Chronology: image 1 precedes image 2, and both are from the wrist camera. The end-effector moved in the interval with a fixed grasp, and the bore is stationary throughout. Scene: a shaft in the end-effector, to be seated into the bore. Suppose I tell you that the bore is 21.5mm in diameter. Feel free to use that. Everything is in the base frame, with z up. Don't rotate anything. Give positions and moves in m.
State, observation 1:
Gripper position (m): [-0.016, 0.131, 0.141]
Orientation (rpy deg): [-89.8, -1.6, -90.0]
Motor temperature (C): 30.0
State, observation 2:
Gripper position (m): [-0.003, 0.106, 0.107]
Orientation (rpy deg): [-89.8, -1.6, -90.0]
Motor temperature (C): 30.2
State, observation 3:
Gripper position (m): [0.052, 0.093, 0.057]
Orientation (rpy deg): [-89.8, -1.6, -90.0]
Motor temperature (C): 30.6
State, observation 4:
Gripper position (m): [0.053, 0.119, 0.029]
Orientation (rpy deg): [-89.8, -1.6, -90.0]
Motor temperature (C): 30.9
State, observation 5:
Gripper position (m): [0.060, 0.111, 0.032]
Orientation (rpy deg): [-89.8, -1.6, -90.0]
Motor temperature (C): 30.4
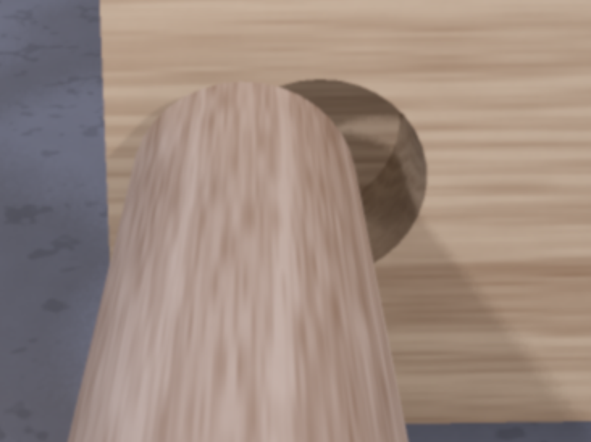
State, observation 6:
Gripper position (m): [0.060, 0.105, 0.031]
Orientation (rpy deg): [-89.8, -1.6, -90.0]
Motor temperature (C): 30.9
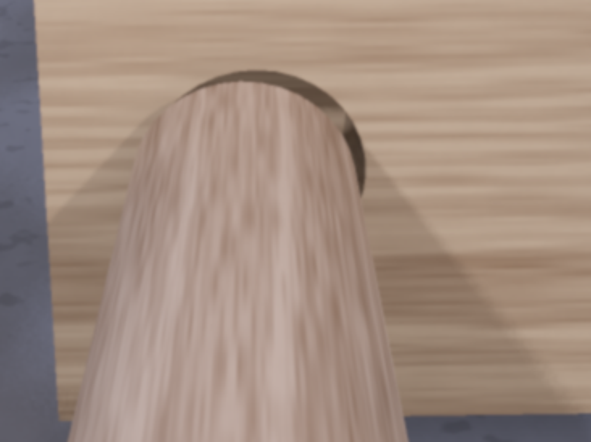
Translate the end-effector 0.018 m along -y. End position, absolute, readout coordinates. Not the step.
[0.060, 0.087, 0.031]
